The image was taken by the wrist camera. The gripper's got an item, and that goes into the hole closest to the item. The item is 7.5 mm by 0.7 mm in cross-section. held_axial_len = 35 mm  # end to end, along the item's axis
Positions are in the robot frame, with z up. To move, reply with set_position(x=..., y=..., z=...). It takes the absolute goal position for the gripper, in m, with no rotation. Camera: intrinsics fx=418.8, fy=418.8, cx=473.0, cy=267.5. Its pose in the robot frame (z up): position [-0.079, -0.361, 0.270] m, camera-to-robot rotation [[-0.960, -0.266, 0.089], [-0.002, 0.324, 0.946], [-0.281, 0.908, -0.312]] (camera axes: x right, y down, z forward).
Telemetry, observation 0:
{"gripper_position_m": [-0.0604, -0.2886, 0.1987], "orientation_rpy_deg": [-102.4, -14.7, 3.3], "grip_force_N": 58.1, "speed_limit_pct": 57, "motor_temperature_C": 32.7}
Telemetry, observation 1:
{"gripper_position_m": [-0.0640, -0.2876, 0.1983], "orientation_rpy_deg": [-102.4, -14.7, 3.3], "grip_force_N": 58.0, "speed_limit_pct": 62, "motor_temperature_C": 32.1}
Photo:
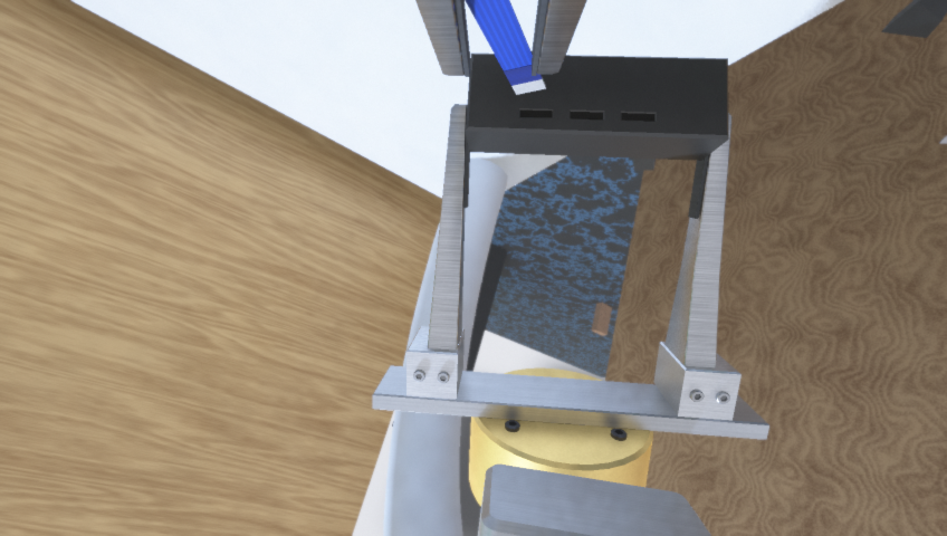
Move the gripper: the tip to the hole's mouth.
set_position(x=-0.0663, y=-0.2764, z=0.1954)

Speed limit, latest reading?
62%

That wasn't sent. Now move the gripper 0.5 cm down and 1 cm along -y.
set_position(x=-0.0640, y=-0.2976, z=0.1933)
